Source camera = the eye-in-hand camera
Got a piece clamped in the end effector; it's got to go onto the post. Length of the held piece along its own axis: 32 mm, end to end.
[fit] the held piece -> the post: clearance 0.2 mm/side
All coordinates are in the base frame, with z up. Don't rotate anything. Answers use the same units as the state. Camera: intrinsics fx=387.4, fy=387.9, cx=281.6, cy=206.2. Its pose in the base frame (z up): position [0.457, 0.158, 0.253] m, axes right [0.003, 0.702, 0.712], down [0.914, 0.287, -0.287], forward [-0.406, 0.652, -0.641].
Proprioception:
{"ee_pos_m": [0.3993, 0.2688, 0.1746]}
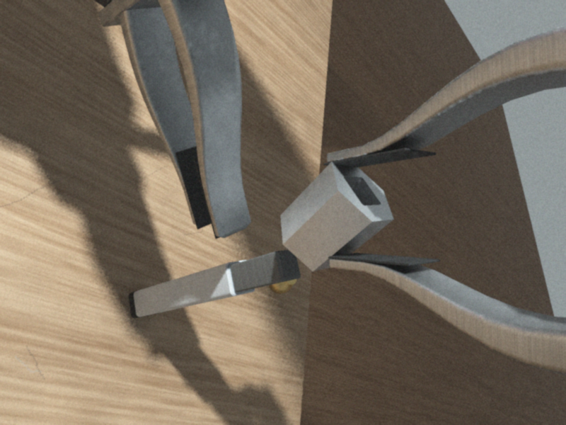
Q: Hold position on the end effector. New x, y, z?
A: [0.3993, 0.2688, 0.1746]
